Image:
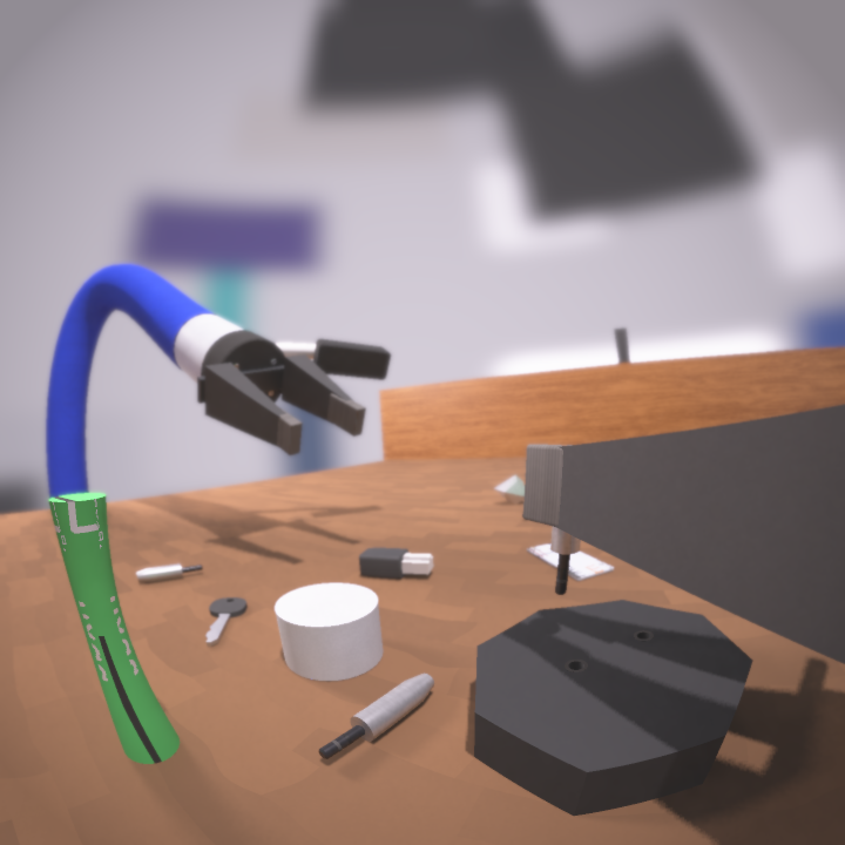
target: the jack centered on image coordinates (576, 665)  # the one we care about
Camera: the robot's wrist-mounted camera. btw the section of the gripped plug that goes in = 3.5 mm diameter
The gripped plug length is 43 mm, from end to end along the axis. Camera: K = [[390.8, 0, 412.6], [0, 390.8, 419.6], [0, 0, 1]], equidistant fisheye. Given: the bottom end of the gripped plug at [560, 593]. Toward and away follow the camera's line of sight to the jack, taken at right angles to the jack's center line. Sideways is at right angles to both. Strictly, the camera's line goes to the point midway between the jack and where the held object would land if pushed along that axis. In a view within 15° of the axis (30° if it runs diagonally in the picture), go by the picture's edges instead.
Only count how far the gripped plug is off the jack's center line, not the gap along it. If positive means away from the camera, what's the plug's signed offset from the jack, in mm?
+17 mm
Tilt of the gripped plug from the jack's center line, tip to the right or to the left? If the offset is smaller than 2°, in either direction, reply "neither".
left
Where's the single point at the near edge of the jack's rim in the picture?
[575, 670]
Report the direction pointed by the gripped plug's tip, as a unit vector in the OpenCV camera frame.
[-0.01, 1.00, 0.00]
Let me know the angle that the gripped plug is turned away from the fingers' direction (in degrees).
89
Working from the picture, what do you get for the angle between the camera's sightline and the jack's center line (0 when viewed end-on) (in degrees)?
55
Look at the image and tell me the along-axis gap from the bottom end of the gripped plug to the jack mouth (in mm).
15
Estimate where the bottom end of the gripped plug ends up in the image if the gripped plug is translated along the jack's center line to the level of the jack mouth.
[557, 634]
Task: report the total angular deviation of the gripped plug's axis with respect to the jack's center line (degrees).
4
